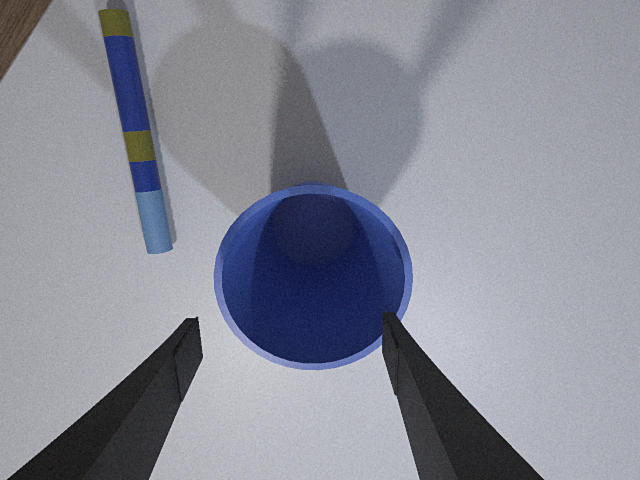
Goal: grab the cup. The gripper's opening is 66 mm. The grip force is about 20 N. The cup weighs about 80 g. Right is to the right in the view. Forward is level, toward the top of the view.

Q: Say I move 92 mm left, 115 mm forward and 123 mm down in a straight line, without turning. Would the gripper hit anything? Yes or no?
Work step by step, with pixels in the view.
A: Path of the gripper's tip: (291, 334) to (137, 46)
Height above the table: 131 mm to 8 mm
After 60 mm, a finger hits the cup at (304, 194).
Answer: Yes
